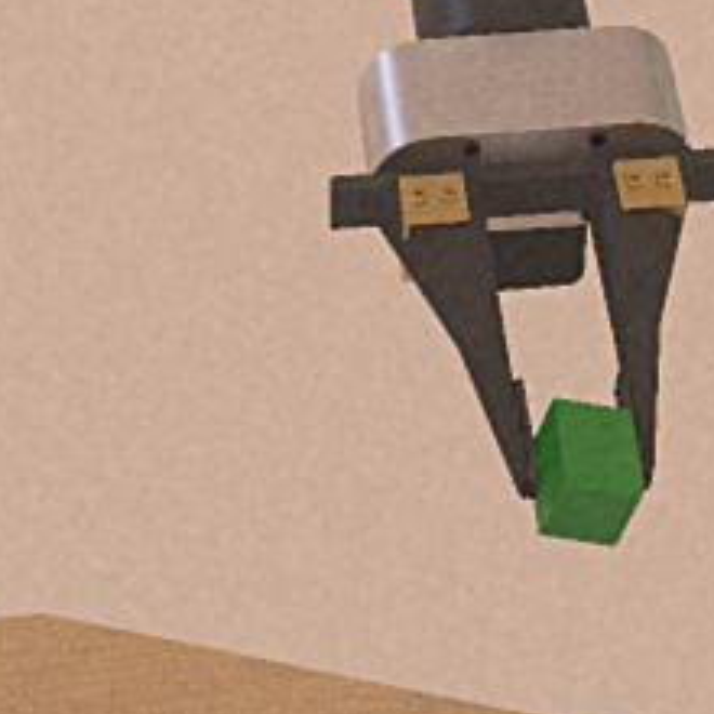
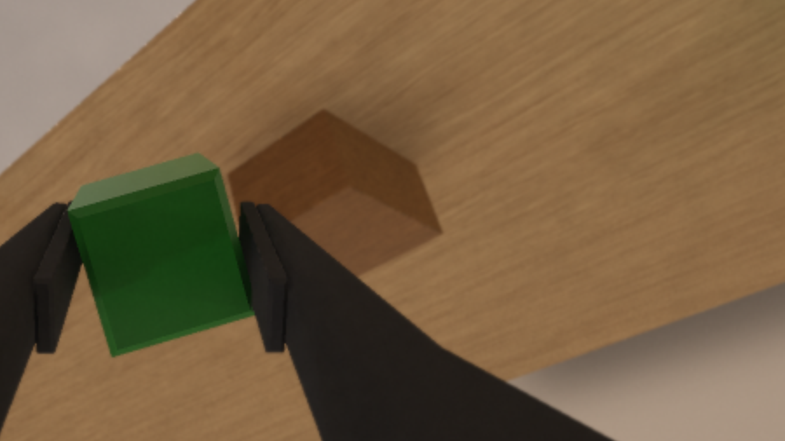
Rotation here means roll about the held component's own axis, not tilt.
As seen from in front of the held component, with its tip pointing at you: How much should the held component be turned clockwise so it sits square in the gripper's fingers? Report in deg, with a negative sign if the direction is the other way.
-16.0
